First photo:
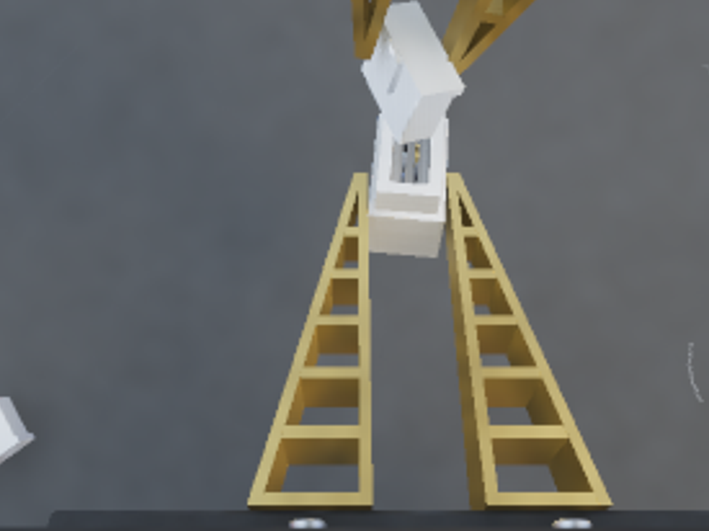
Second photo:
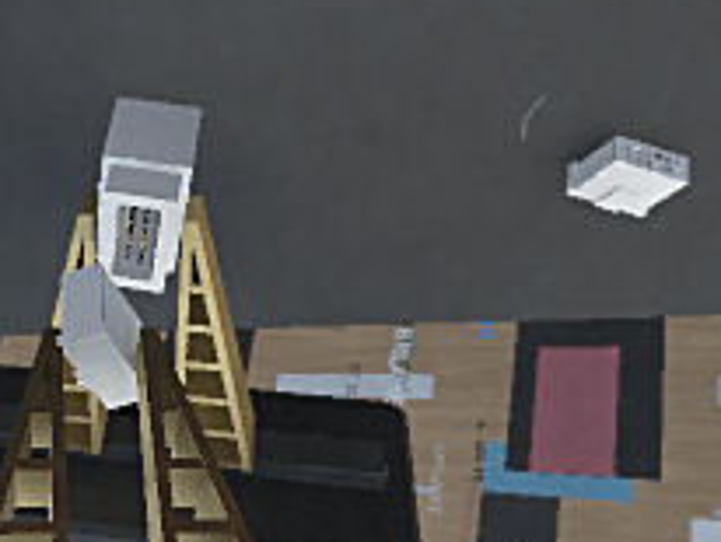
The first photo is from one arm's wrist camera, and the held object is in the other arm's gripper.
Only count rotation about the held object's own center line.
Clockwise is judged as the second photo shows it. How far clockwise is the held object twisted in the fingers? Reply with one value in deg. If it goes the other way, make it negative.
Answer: -27.7

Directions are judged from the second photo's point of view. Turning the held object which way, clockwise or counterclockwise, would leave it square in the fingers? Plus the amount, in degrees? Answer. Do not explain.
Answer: Clockwise, 27.7°
